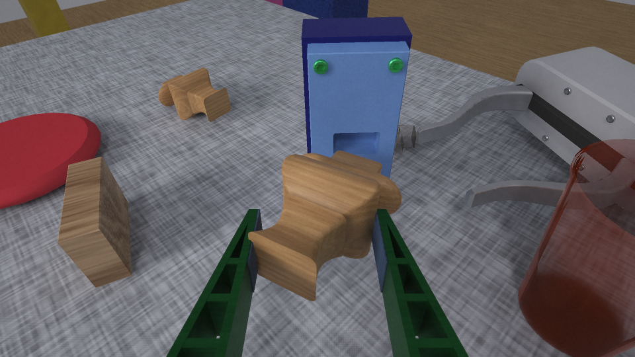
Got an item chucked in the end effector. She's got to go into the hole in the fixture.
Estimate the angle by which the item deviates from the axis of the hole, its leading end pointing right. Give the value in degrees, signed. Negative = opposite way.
+27
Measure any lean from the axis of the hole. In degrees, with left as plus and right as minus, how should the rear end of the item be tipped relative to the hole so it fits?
-27°
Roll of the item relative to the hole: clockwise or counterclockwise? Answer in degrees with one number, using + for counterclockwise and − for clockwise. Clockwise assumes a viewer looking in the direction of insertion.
-1
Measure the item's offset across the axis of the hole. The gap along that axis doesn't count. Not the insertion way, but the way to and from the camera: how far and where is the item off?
2 mm too far from the camera
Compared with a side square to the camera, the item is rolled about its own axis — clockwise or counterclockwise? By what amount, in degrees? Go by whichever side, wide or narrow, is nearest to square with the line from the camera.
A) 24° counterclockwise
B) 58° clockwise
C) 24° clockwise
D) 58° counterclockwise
A
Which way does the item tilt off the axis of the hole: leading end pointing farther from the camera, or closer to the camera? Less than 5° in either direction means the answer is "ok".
Farther
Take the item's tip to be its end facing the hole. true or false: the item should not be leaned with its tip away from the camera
true
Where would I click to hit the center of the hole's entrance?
(356, 143)
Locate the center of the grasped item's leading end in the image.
(358, 167)
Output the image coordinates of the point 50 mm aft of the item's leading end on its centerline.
(305, 236)
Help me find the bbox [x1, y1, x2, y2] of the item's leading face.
[337, 149, 381, 184]
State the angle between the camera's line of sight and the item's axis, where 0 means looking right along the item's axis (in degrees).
41°
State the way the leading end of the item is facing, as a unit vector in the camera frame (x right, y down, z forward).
[0.48, -0.55, 0.69]
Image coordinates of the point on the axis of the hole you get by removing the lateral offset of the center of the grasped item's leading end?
(359, 164)
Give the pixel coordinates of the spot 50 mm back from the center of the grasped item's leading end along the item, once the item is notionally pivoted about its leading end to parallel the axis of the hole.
(370, 255)
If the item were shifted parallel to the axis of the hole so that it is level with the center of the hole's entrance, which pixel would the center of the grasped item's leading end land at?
(355, 146)
